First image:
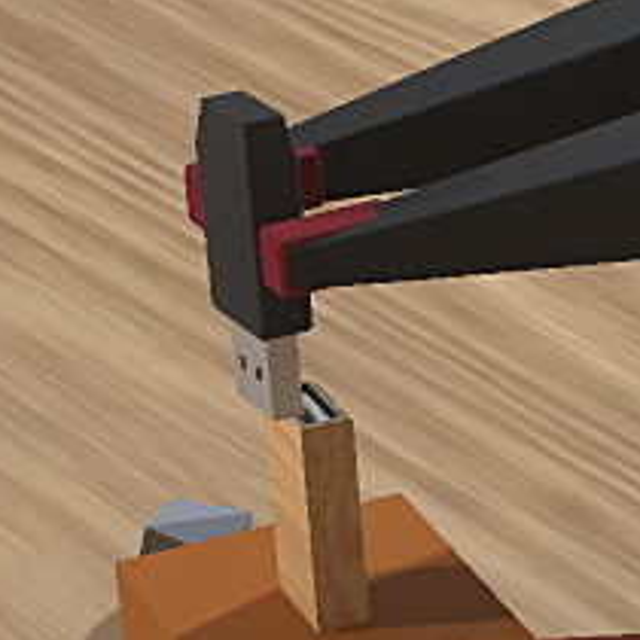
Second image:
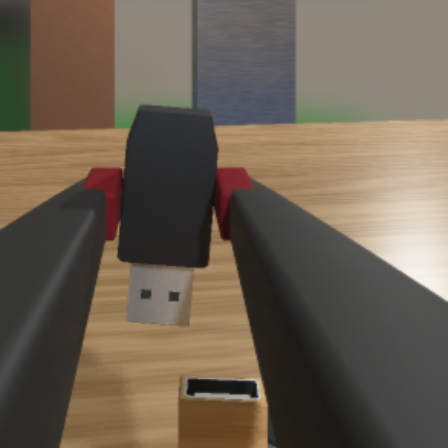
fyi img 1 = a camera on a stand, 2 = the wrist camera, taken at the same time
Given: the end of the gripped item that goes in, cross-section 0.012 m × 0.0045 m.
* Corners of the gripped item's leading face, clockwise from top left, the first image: [236, 395], [268, 387], [305, 415], [273, 422]
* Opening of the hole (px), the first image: [306, 403]
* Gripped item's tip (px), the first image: [270, 405]

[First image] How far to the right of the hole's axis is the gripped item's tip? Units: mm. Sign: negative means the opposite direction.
-4.8

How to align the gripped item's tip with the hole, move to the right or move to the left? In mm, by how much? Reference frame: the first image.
Right, 4.8 mm
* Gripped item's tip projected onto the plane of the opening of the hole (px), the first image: [275, 453]
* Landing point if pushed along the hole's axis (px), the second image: [157, 355]

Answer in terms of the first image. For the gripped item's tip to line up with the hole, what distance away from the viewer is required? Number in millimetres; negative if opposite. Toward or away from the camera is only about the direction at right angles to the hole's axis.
14.3

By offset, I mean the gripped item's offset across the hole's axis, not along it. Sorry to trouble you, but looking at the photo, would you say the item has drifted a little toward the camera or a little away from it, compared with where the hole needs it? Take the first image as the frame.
toward

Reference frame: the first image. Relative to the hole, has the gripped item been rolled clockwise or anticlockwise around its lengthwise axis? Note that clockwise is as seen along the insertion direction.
Anticlockwise

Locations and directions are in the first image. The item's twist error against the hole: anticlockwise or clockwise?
The twist error is anticlockwise.

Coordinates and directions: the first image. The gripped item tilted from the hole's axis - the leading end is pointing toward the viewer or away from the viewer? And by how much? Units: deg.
Toward, 5 degrees

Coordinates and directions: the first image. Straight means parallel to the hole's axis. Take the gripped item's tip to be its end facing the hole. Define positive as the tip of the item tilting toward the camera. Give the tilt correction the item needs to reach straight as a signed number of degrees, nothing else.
-5
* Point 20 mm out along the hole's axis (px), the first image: [294, 267]
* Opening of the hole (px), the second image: [222, 388]
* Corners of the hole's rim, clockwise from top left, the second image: [187, 378], [256, 381], [258, 398], [186, 395]
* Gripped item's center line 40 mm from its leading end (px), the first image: [242, 109]
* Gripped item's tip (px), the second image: [157, 318]
